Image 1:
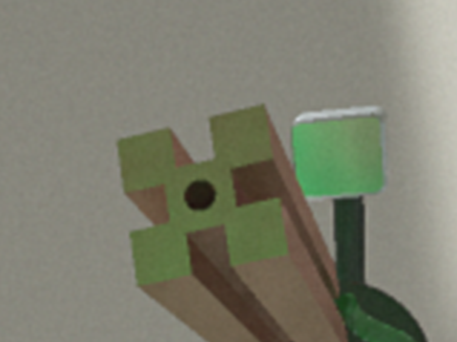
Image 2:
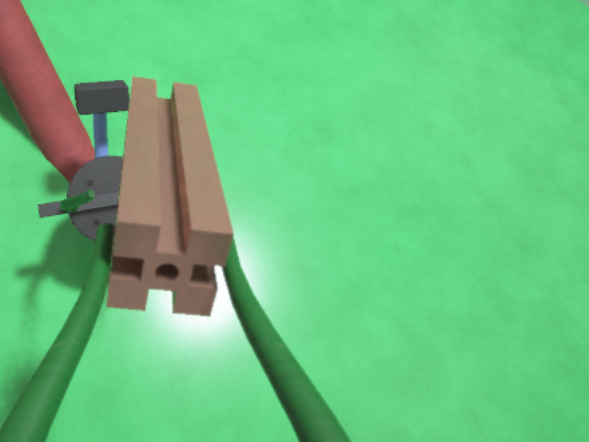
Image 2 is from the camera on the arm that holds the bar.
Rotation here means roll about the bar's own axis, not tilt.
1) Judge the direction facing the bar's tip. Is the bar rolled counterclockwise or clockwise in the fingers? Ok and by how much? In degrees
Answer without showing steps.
Counterclockwise, 7°
